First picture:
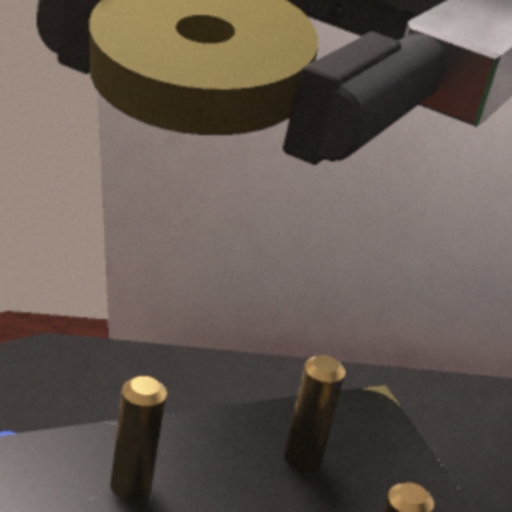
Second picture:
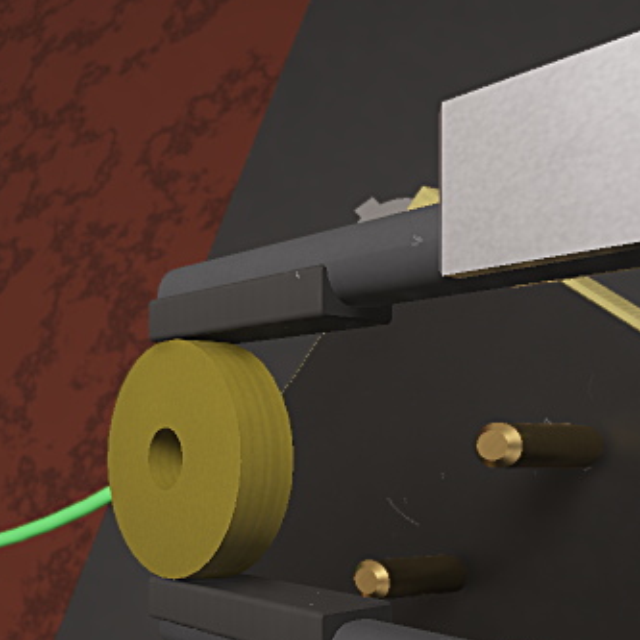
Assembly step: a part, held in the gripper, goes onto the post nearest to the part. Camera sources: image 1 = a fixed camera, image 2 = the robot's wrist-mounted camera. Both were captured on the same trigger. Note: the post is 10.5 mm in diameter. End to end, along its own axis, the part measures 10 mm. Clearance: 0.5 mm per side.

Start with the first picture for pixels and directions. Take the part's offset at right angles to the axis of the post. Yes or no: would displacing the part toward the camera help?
No
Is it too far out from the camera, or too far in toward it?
Too far in toward the camera, 1.6 mm.
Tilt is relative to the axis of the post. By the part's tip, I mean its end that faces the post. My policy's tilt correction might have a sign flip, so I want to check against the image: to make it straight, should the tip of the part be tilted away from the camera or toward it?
The tip should be tilted toward the camera.
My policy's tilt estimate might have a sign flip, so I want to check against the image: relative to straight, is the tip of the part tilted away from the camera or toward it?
The tip is tilted away from the camera.
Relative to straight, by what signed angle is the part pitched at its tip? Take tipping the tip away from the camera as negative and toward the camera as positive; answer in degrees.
-6°
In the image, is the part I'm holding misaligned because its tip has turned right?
Yes
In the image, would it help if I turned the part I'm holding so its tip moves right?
No
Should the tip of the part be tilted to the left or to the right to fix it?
The tip should be tilted to the left.
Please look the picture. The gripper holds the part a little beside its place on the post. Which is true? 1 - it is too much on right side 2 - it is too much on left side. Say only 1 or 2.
1
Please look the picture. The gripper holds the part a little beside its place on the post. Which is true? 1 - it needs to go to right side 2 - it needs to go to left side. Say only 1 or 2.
2
